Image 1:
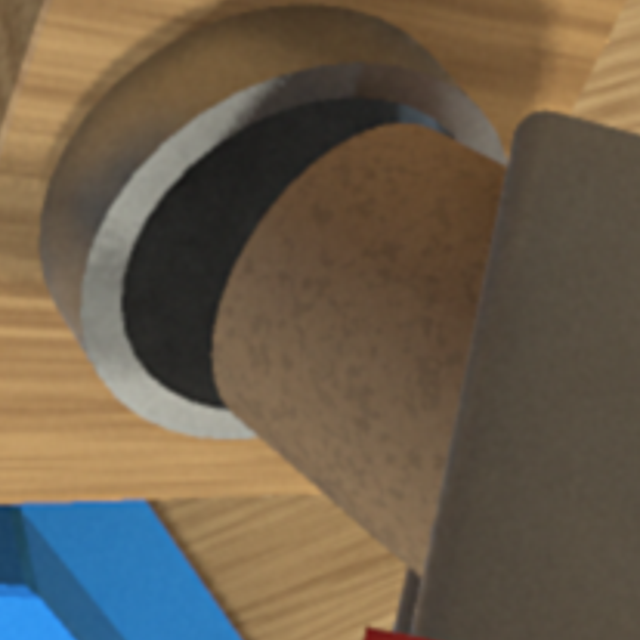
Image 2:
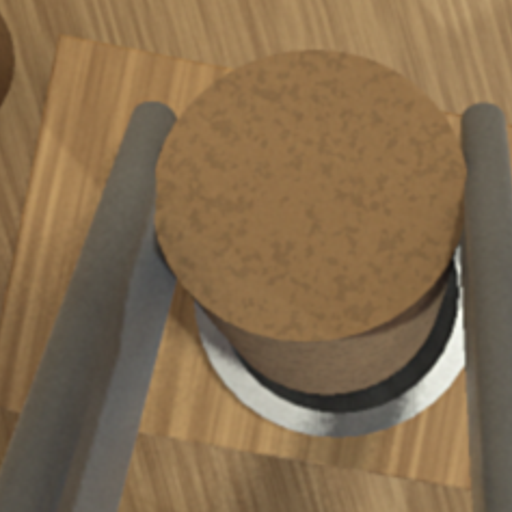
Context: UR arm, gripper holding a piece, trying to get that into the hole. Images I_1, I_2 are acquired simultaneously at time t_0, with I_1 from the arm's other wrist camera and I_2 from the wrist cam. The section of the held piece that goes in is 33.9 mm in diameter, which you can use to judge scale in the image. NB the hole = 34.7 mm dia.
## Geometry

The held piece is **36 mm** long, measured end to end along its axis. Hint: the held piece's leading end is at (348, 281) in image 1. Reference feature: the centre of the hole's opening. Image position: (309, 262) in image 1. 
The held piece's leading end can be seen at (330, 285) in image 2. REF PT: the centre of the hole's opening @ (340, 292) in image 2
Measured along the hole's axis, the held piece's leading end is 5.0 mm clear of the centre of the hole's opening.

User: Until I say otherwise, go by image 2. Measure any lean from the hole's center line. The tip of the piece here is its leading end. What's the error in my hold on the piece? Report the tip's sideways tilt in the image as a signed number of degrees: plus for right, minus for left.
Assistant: 4°
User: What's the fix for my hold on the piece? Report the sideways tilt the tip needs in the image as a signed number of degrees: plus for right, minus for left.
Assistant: -4°
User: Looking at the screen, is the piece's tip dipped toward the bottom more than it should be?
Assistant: Yes
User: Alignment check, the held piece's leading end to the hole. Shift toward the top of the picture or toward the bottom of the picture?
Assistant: down
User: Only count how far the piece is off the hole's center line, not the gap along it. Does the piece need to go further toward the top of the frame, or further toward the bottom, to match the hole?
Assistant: Further toward the bottom
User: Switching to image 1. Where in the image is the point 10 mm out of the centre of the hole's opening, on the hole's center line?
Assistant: (360, 329)
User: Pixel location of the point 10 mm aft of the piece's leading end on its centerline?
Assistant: (430, 336)
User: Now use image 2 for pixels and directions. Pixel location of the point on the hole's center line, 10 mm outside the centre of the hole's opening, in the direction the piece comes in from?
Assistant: (340, 293)
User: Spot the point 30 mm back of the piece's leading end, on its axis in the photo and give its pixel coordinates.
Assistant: (314, 207)
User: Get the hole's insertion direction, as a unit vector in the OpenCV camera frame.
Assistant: [-0.10, 0.03, 0.99]
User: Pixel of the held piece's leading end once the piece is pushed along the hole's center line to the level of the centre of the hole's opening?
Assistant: (330, 285)
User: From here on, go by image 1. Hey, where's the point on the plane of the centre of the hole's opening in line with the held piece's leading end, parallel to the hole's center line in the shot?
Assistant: (323, 248)
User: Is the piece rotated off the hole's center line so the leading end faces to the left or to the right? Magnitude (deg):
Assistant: left, 16°
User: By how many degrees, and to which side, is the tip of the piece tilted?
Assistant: 16° to the left
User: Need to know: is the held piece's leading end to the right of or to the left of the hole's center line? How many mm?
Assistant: right, 1.7 mm
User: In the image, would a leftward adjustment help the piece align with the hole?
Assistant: Yes
